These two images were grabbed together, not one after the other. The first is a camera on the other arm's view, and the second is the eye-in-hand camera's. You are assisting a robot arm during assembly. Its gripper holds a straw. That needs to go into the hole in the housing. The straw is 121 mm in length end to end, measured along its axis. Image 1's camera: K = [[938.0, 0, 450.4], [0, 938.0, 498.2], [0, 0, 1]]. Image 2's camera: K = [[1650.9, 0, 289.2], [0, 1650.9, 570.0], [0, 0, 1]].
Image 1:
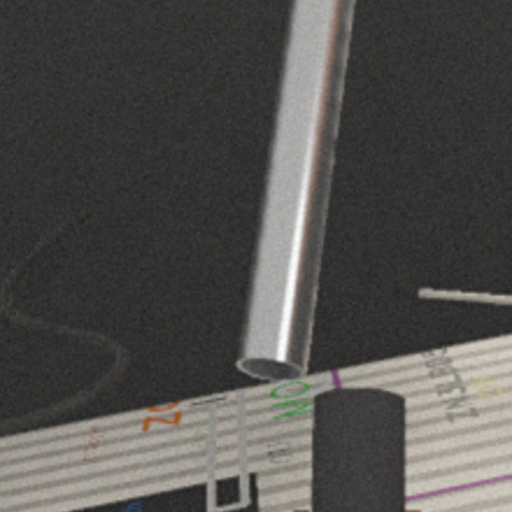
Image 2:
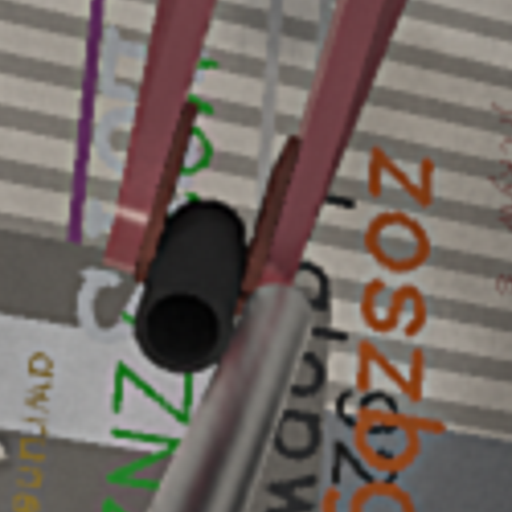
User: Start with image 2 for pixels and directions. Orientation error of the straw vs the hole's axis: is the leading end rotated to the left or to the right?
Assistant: right

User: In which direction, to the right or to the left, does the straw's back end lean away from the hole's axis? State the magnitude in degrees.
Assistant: left, 6°
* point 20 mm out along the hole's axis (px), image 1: (362, 257)
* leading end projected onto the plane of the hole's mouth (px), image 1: (270, 387)
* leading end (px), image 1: (271, 369)
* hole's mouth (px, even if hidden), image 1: (360, 401)
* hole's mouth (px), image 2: (182, 328)
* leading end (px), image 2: (278, 317)
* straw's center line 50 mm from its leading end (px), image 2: (203, 501)
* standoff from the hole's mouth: 2.3 mm
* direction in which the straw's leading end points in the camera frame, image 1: [-0.09, 0.97, -0.20]
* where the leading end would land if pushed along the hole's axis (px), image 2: (279, 310)
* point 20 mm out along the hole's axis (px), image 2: (165, 393)
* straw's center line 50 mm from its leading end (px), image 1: (319, 21)
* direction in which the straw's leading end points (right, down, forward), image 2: [0.14, -0.48, 0.87]

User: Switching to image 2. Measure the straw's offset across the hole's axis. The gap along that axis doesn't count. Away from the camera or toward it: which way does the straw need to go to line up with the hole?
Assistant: away

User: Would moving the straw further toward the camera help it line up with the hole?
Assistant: No
